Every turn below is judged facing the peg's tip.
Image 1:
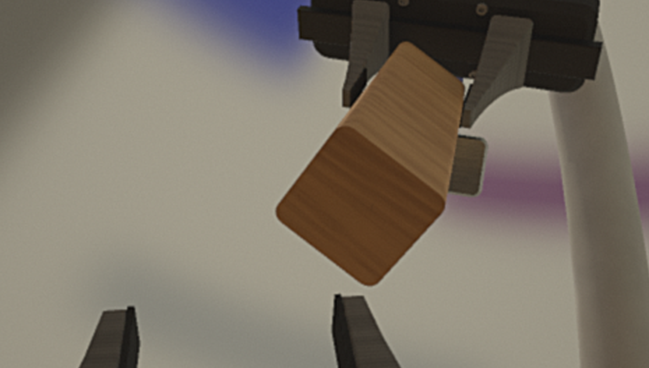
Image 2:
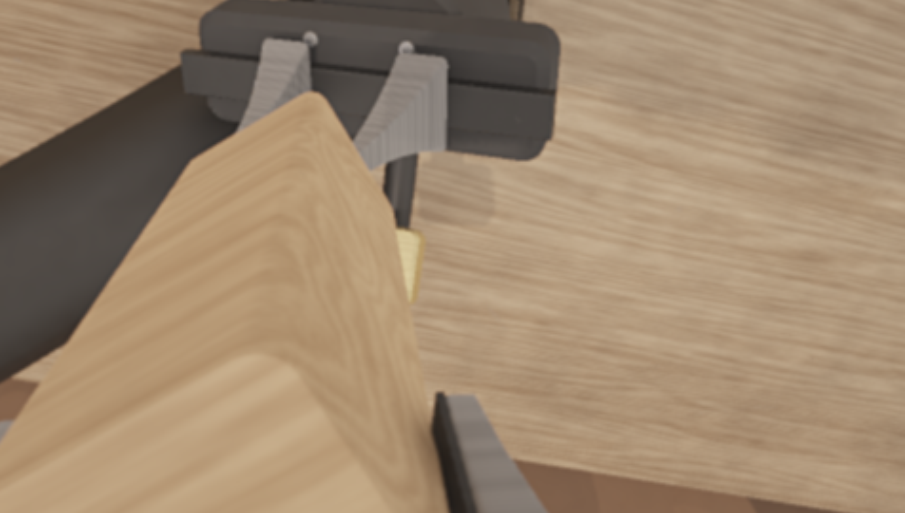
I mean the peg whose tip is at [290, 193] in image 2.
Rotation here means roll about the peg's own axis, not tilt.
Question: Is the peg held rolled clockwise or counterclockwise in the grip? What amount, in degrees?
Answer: clockwise, 31 deg

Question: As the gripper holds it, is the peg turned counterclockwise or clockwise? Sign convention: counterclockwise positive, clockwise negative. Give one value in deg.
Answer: -31
